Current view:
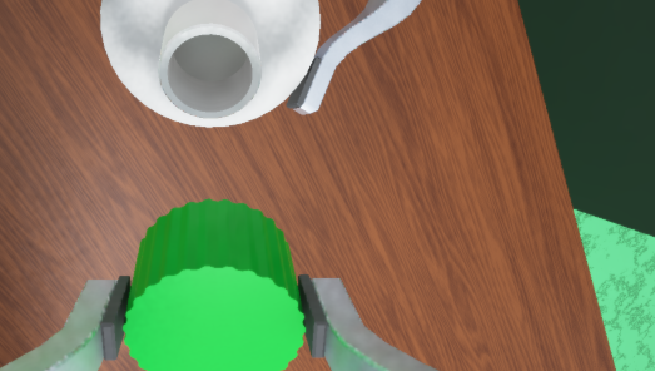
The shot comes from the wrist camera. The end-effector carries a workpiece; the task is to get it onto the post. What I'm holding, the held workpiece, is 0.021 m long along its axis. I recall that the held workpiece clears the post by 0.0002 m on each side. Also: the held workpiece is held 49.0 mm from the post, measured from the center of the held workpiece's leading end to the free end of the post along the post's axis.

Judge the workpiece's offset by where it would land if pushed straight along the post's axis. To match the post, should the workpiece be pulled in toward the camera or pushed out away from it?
Pulled in
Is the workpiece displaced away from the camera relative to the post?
Yes
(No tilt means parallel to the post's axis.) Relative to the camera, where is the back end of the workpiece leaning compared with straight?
Toward the camera
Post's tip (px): (210, 75)
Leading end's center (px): (214, 263)
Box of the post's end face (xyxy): [160, 26, 259, 117]
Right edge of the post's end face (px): (259, 76)
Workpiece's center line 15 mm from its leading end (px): (214, 312)
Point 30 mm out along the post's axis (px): (208, 140)
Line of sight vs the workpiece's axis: 40°
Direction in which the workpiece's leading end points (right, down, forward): [-0.03, -0.54, 0.84]
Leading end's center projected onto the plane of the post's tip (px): (215, 136)
